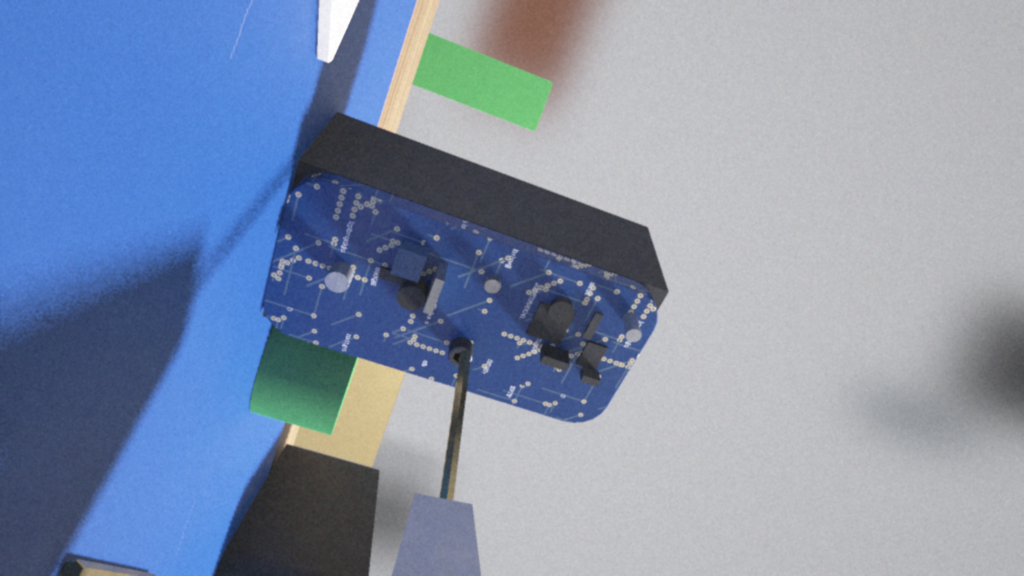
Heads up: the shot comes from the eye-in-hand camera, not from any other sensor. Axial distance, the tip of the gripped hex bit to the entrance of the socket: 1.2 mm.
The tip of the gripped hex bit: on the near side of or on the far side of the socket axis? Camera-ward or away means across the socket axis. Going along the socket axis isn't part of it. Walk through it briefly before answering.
Tip at [465, 353], socket at [459, 357]
Gap along the axis ≈ 1.2 mm
Pushed straight in, it lands at [466, 351]
Its miss has a component of 7.2 px to the near side
Scale that way ≈ 2.95 px/mm
Offset = 7.2 / 2.95 = 2.4 mm
Answer: Near side
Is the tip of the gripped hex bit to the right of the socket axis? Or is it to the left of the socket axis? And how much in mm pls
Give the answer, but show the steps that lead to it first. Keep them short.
Tip at [465, 353], socket at [459, 357]
Gap along the axis ≈ 1.2 mm
Pushed straight in, it lands at [466, 351]
Its miss has a component of 5.4 px right
Scale that way ≈ 3.71 px/mm
Offset = 5.4 / 3.71 = 1.5 mm
Answer: Right, 1.5 mm
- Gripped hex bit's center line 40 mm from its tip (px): [450, 465]
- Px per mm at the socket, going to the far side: 2.9
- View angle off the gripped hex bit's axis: 37°
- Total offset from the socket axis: 2.8 mm
